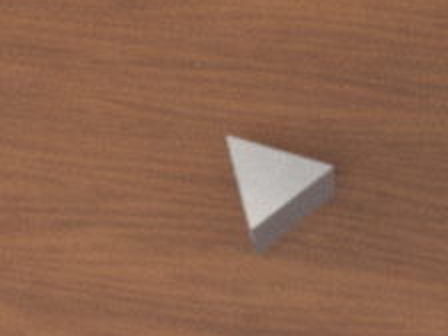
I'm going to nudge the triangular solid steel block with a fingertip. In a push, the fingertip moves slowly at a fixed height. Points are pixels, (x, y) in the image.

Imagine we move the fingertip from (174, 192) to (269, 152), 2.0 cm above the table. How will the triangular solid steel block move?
It slides, and turns clockwise by about 45° (seen from above).
